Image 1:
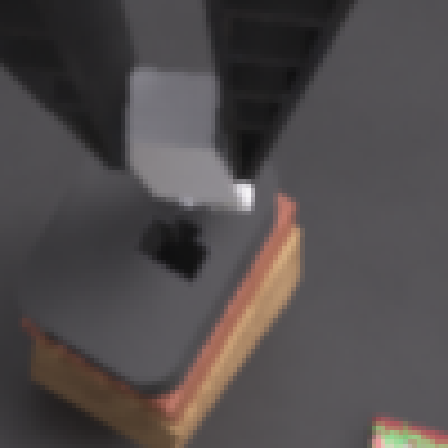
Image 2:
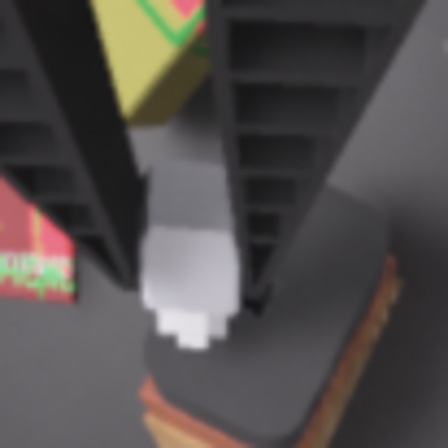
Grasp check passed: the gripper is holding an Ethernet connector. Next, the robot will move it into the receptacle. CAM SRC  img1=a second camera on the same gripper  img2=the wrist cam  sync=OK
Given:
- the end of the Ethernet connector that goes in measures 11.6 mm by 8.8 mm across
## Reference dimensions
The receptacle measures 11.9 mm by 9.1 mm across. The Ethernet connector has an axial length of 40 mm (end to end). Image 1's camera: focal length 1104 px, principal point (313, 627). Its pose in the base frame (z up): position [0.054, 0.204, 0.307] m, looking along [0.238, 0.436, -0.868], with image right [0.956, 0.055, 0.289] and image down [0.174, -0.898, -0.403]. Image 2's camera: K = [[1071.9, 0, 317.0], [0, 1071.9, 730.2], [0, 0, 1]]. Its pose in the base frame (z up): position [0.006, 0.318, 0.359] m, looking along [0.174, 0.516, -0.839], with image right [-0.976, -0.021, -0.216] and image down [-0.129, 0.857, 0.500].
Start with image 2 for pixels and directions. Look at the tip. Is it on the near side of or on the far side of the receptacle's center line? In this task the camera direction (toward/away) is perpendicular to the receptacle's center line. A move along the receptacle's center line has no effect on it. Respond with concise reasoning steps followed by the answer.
Image 2: tip at (193, 316), receptacle at (240, 285)
Image 1: tip at (217, 187), receptacle at (173, 249)
Let g be the gap along the axis, d the offset away from image 2's camera, and s the offset to the right in image 2
s ≈ -9.3 mm
In image 2 it looks -4.1 mm out along the axis: 0.34 g + 0.94 d + 0.06 s = -4.1
In image 1 it looks 7.1 mm out along the axis: 0.29 g - 0.94 d + 0.2 s = 7.1
Solving: g = 8.6 mm, d = -6.9 mm
Answer: near side
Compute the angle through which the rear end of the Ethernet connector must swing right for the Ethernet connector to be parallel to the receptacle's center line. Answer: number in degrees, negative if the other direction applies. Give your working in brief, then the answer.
Tip at (193, 316)
30 mm back along its center line: (192, 231)
If it were straight, that would be at (175, 248)
The difference has a component of 20.5 px right
At about 6.74 px/mm, that's 20.5 / 6.74 = 3.0 mm
Its rear end leans asin(3.0 / 30) = 6° that way, so its tip points left
Answer: -6
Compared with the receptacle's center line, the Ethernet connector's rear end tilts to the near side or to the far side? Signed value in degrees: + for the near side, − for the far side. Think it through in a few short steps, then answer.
If it were straight, the Ethernet connector would be seen about 19° from end-on
It's seen about 23° from end-on
Its rear end leans 23 - 19 = 4° to the far side, so its tip points to the near side
Answer: -4
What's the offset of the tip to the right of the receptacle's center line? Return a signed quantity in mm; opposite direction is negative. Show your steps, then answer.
Tip at (193, 316), receptacle at (240, 285)
Gap along the axis ≈ 8.6 mm
Pushed straight in, it lands at (197, 332)
Its miss has a component of 50.7 px left
Scale that way ≈ 5.43 px/mm
Offset = 50.7 / 5.43 = 9.3 mm
Answer: -9.3
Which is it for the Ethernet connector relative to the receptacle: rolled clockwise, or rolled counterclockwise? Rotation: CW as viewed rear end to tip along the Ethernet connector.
counterclockwise
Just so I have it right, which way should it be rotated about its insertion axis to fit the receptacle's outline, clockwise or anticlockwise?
Clockwise
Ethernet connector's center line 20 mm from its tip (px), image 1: (197, 152)
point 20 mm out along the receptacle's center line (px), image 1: (160, 213)
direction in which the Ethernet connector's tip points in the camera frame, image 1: [0.07, -0.13, 0.99]
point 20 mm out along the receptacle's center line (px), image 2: (234, 241)
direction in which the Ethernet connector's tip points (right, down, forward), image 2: [-0.11, 0.04, 0.99]
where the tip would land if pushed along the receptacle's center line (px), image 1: (220, 204)
